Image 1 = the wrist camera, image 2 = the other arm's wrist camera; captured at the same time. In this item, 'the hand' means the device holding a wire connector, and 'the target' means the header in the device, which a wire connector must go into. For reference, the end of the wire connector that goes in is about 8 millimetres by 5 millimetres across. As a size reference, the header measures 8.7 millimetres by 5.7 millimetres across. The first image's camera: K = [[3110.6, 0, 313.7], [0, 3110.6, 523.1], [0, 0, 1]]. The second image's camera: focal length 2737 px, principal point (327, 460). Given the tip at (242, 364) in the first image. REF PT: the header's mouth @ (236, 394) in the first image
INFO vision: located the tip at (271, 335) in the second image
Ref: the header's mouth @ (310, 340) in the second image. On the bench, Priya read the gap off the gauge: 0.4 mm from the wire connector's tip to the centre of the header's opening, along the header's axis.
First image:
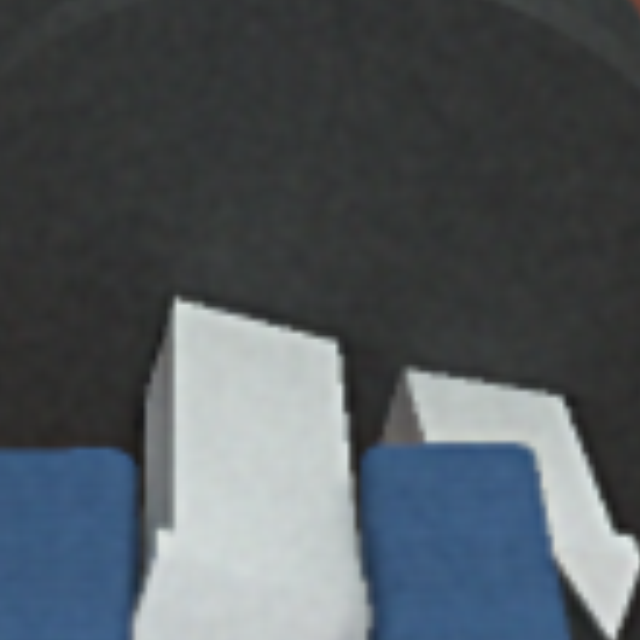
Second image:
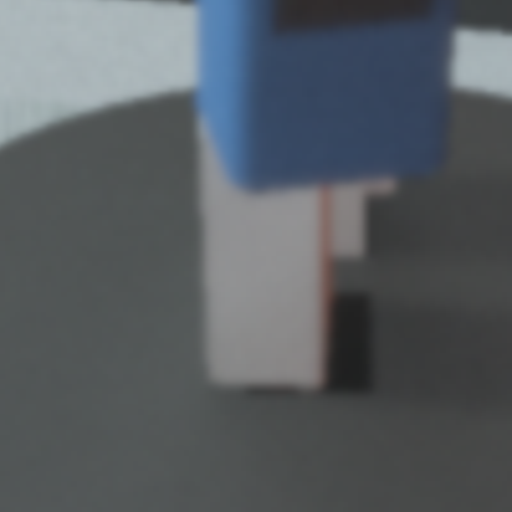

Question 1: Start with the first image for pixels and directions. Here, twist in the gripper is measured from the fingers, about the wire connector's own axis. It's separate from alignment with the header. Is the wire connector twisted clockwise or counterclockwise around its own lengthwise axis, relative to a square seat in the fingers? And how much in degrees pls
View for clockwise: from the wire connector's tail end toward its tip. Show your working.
Across its tip, its midline runs from (161, 343) to (322, 385)
Square in the fingers, that would run from (158, 365) to (325, 362)
So it's rolled about 17° clockwise
Answer: 17 deg clockwise
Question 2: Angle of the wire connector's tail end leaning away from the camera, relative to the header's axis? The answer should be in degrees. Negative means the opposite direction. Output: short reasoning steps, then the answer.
Tip at (242, 364)
20 mm back along its center line: (249, 572)
If it were straight, that would be at (283, 578)
The difference has a component of 11.4 px closer to the camera
At about 20.29 px/mm, that's 11.4 / 20.29 = 0.6 mm
Its tail end leans asin(0.6 / 20) = 2° that way, so its tip points farther from the camera
Answer: -2
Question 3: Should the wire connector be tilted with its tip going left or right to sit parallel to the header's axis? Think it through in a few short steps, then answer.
Tip at (242, 364)
20 mm back along its center line: (249, 572)
If it were straight, that would be at (283, 578)
The difference has a component of 32.3 px left
At about 23.73 px/mm, that's 32.3 / 23.73 = 1.4 mm
Its tail end leans asin(1.4 / 20) = 4° that way, so its tip points right
Answer: left
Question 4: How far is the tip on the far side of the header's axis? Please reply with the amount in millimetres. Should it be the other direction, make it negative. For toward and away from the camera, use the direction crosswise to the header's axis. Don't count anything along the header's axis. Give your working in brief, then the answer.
The first image: tip at (242, 364), header at (236, 394)
The second image: tip at (271, 335), header at (310, 340)
Let g be the gap along the axis, d the offset away from the first image's camera, and s the offset to the right in the first image
s ≈ 0.5 mm
In the first image it looks -1.4 mm out along the axis: 0.47 g + 0.88 d = -1.4
In the second image it looks 0.2 mm out along the axis: 0.84 g + 0.21 d + 0.5 s = 0.2
Solving: g = 0.4 mm, d = -1.8 mm
Answer: -1.8
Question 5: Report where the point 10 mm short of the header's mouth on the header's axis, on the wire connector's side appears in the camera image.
(255, 495)
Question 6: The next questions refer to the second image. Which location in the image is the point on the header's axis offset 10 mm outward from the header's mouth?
(310, 148)
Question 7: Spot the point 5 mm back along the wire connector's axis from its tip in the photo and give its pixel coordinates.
(270, 246)
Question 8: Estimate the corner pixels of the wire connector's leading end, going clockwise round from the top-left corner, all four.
(224, 283), (330, 286), (321, 391), (209, 387)
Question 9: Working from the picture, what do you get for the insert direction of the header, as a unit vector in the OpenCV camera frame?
[0.00, 0.82, 0.58]
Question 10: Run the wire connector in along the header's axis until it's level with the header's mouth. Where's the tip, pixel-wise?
(271, 342)
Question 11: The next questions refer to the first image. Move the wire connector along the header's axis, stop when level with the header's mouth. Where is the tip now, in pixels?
(241, 360)
